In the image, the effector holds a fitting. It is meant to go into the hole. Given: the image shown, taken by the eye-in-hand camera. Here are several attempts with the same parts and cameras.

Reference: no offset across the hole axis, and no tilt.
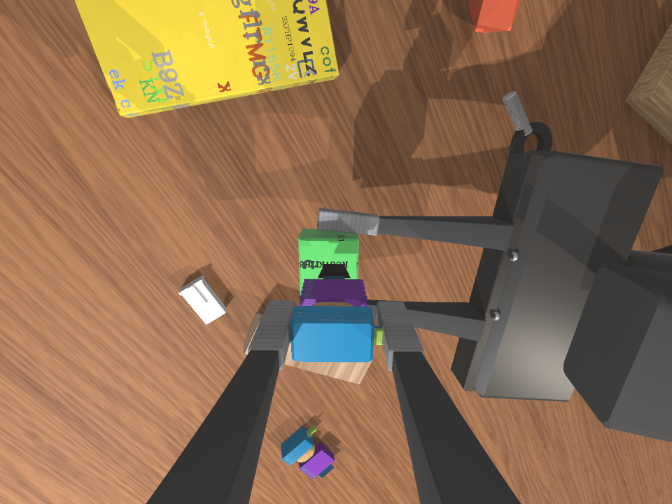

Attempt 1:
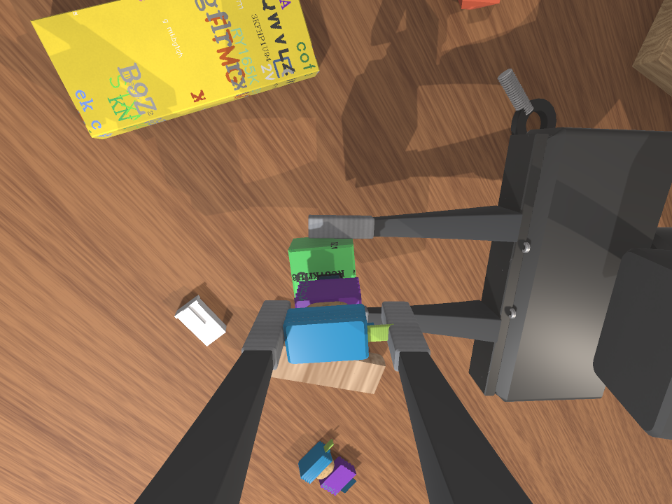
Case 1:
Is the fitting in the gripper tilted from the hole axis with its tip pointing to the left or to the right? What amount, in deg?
0°

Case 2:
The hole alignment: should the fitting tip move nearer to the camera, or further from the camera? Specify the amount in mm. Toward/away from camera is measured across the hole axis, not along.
0 mm

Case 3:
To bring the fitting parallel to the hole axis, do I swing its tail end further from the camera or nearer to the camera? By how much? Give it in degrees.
0°
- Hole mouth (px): (330, 281)
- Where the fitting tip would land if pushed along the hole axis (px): (329, 281)
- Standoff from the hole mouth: 0 mm

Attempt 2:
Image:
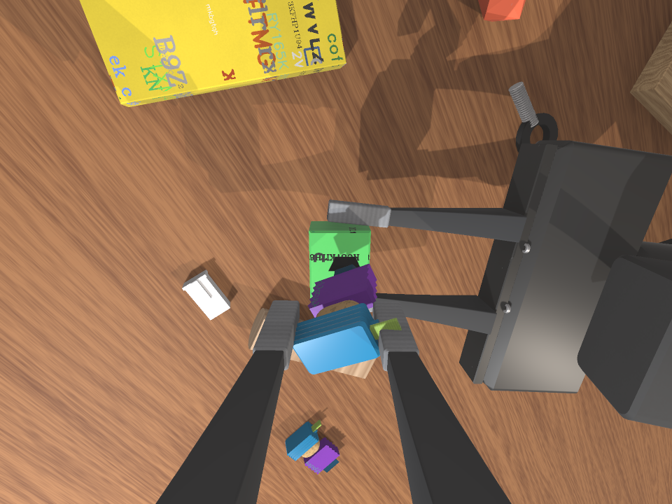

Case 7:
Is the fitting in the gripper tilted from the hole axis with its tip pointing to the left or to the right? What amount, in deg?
Right, 8°

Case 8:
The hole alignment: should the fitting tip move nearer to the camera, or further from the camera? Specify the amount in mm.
0 mm

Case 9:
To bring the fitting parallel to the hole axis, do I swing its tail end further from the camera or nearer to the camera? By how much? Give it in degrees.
Nearer, 8°
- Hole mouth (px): (345, 264)
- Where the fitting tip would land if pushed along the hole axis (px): (345, 263)
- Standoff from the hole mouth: 11 mm

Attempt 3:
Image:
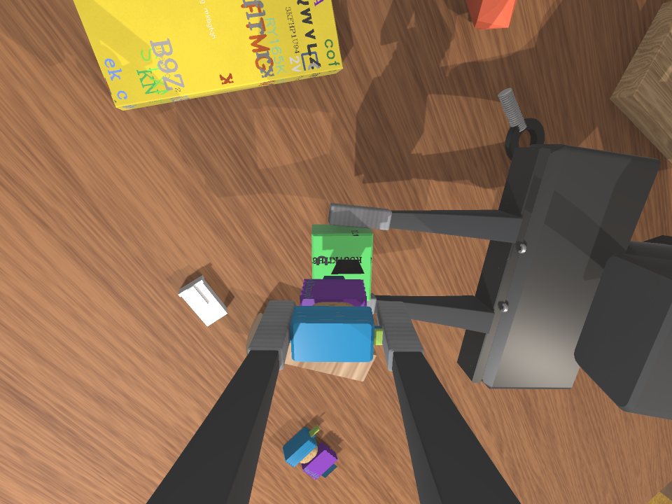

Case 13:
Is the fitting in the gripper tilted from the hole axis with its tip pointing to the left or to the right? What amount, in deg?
Right, 4°

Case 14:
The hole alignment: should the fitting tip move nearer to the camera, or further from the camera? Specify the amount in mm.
Nearer, 1 mm

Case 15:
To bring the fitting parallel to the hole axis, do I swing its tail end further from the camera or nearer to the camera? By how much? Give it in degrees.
Further, 1°
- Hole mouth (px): (347, 266)
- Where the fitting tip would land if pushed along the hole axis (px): (332, 272)
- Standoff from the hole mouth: 11 mm

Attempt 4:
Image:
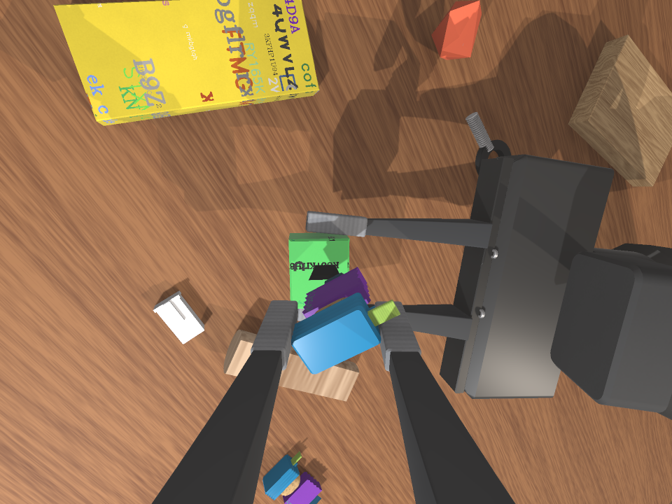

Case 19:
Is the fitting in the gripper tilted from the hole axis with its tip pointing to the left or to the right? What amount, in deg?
Right, 8°

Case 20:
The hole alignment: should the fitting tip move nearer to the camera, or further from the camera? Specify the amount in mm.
Nearer, 2 mm

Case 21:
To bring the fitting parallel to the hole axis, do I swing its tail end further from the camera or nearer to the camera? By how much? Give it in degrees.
Nearer, 4°
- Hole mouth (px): (325, 272)
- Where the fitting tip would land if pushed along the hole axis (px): (333, 274)
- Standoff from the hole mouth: 12 mm
